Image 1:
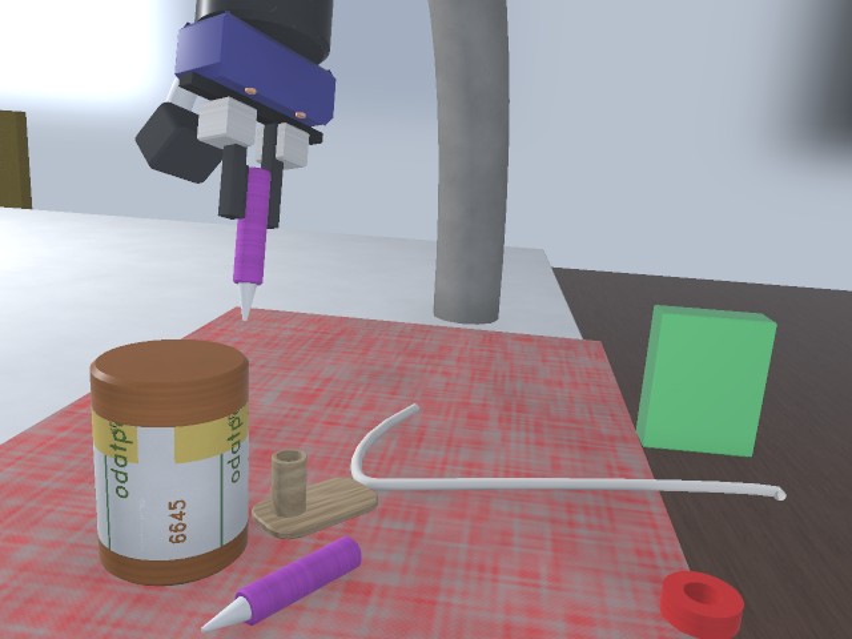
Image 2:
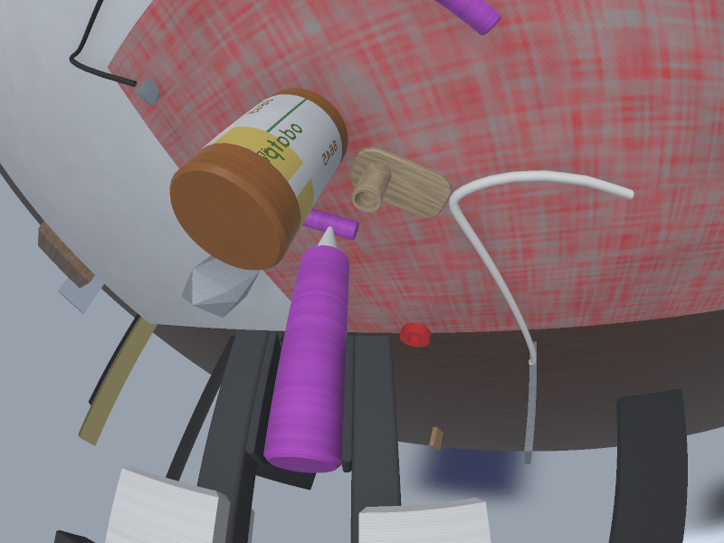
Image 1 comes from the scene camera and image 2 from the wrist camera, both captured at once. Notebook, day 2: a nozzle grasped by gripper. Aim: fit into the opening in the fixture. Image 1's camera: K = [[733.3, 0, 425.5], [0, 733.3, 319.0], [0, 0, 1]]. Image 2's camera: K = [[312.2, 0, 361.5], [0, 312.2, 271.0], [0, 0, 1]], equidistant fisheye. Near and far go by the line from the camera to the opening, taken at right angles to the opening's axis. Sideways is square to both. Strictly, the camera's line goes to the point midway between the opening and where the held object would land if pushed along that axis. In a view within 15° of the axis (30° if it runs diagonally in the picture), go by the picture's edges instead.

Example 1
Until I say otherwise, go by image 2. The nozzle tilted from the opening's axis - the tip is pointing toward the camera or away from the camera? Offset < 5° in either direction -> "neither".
away

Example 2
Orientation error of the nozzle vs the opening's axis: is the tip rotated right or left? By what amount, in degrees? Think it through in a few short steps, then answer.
Tip at (330, 228)
50 mm back along its center line: (313, 358)
If it were straight, that would be at (264, 366)
The difference has a component of 41.3 px right
At about 4.34 px/mm, that's 41.3 / 4.34 = 9.5 mm
Its rear end leans asin(9.5 / 50) = 11° that way, so its tip points left
Answer: left, 11°

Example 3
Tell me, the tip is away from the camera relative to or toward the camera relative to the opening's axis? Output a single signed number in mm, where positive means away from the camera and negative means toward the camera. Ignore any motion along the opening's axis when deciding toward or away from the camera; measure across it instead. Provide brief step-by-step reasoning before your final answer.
Image 2: tip at (330, 228), opening at (365, 201)
Image 1: tip at (244, 320), opening at (289, 455)
Let g be the gap along the axis, d the offset away from image 2's camera, and s the offset to the right in image 2
s ≈ -8.4 mm
In image 2 it looks 13.1 mm out along the axis: 0.65 g + 0.76 d + 0.03 s = 13.1
In image 1 it looks 63.9 mm out along the axis: 0.91 g - 0.38 d + 0.19 s = 63.9
Solving: g = 58.4 mm, d = -32.4 mm
Answer: -32.4
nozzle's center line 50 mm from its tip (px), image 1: (252, 218)
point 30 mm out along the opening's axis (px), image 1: (290, 395)
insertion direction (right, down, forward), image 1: [-0.07, 0.97, 0.25]
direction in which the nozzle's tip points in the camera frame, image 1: [-0.06, 1.00, -0.08]
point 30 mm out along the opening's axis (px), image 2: (349, 239)
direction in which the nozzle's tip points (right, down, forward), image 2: [0.00, -0.66, 0.75]
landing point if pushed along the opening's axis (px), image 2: (373, 146)
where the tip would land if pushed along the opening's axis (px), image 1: (244, 434)

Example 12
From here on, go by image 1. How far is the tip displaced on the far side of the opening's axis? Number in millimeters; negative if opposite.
26.1
